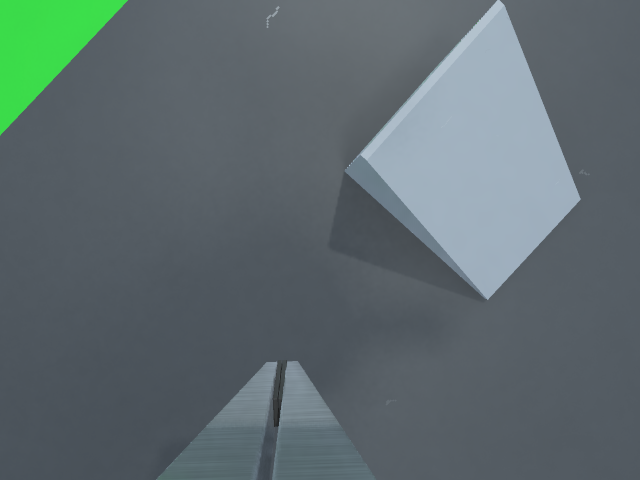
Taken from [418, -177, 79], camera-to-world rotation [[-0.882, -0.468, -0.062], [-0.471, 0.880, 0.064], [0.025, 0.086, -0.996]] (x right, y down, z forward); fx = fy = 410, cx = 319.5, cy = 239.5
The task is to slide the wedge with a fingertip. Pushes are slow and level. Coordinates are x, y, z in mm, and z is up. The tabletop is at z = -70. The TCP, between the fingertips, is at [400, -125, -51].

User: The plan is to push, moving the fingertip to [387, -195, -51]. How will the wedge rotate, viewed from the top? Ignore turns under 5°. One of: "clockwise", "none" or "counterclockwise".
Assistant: none

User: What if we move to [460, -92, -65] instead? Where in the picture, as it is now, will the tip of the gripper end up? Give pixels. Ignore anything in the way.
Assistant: [95, 361]

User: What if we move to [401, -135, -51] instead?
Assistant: [294, 344]

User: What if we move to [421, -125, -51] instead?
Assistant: [224, 343]
